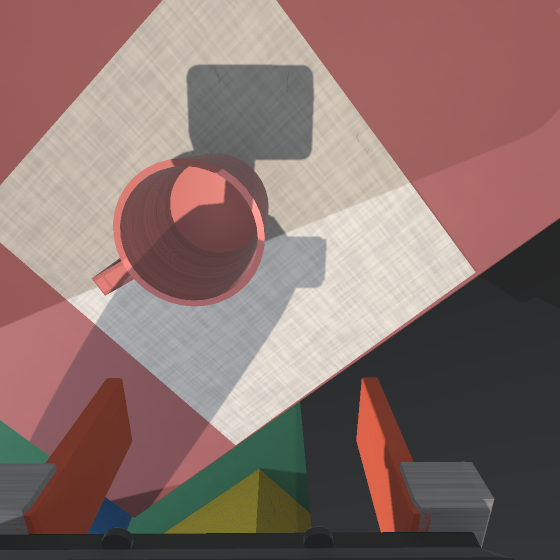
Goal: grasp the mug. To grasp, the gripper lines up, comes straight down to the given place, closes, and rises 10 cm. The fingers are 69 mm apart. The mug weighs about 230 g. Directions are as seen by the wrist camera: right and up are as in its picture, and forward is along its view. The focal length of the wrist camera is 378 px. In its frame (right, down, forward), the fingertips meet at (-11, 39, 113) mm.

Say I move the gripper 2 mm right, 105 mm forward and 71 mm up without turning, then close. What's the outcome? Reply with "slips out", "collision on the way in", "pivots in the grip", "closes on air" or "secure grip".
secure grip

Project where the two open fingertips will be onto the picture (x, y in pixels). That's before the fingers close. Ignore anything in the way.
(204, 223) and (323, 223)
